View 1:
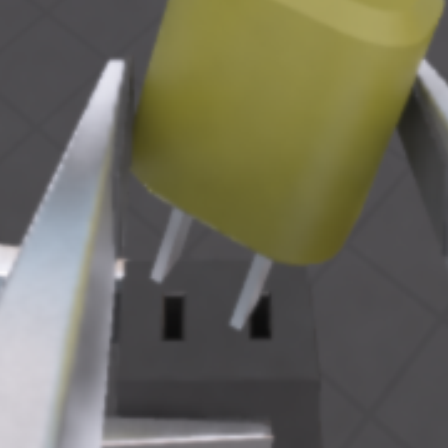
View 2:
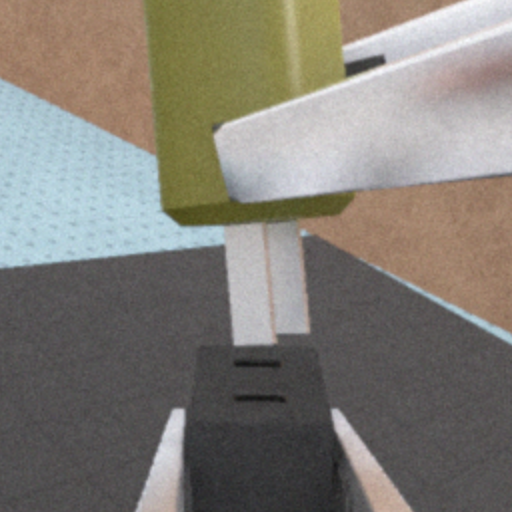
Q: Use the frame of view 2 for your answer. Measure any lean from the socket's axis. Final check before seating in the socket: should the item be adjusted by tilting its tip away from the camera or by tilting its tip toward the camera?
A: It should be adjusted by tilting its tip 16° away from the camera.
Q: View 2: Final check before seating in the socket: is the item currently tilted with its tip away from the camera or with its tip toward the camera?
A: It is tilted with its tip 16° toward the camera.
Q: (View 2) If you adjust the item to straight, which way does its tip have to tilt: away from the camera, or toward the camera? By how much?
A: Away from the camera, 16 degrees
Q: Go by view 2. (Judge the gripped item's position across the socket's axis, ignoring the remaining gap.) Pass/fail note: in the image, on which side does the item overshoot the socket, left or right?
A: Right
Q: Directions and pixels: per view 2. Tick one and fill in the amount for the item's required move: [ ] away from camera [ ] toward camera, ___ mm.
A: Away from camera, 1.8 mm
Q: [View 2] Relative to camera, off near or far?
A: Near
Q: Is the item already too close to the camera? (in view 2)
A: Yes
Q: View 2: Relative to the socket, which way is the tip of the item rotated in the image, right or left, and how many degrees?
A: Right, 6 degrees
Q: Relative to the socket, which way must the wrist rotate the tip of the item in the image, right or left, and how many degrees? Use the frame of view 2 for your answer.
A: Left, 6 degrees
